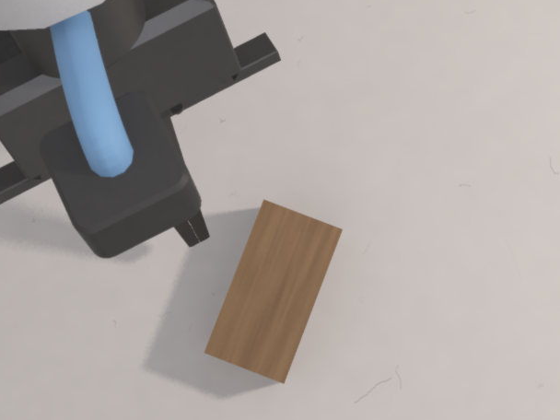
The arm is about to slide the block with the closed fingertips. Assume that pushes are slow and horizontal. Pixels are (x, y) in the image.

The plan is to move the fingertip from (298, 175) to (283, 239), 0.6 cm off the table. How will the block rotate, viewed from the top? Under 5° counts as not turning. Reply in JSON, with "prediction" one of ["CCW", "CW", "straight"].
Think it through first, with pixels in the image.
In the image, it goes mostly down.
The center of mass is at (273, 292).
The push's line passes through the center of mass.
Pushing down, through the center of mass, slides it with almost no turn.
Answer: {"prediction": "straight"}
